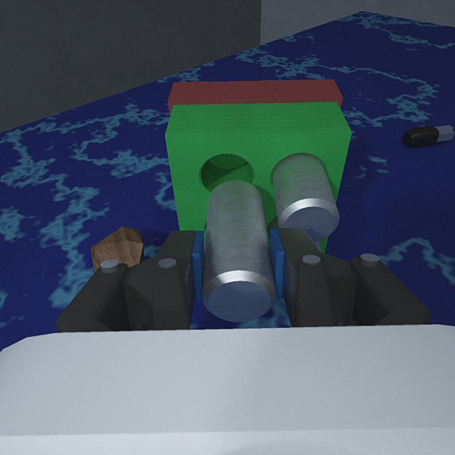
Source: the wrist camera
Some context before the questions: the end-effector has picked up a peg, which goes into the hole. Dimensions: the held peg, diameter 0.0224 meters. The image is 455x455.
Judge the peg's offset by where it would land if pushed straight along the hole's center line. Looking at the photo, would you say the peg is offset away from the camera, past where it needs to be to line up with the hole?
Yes
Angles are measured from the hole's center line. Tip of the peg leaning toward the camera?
No
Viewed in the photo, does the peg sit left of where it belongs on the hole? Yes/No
No
